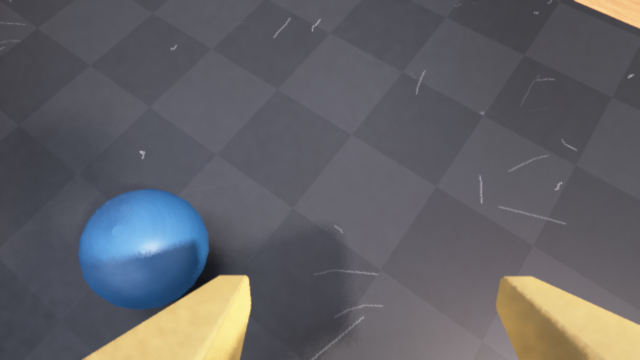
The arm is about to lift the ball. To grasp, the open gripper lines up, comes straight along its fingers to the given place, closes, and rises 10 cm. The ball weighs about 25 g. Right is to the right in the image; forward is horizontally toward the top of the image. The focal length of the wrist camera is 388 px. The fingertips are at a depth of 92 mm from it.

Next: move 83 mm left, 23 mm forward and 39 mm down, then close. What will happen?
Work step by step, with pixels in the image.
Open fingertips: [46, 241] and [208, 241]
Their height above the table: 26 mm
Way in: clear.
The fingers overlap it by 19 mm from their tips.
Width at the pads: 42 mm
Once gripped, the pads press on it about 15° from head-on.
Weight: about 25 g
Center of mass: [147, 247]
The pads can hold that.
Answer: It's held firmly, and lifts cleanly.

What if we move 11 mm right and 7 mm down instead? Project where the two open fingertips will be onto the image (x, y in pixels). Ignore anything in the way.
[296, 294] and [530, 295]

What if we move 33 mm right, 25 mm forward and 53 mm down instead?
[364, 243] and [518, 244]
